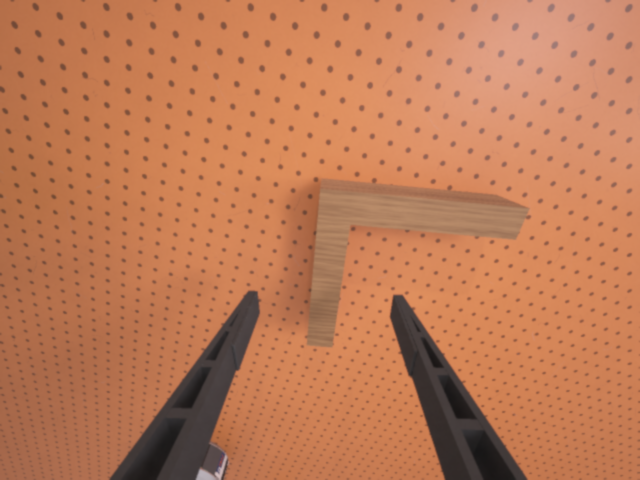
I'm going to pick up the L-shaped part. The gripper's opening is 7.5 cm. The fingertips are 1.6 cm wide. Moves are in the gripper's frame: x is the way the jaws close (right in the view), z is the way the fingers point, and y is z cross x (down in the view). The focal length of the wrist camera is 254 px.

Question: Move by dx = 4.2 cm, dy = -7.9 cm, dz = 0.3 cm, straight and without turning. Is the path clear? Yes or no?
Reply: Yes
